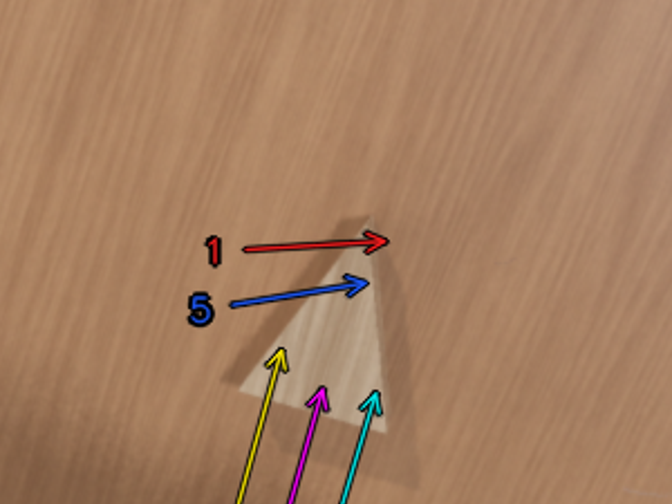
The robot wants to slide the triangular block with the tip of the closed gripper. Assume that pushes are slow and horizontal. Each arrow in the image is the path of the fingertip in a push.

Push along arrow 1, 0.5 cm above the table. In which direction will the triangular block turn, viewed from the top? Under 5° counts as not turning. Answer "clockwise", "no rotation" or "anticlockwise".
clockwise
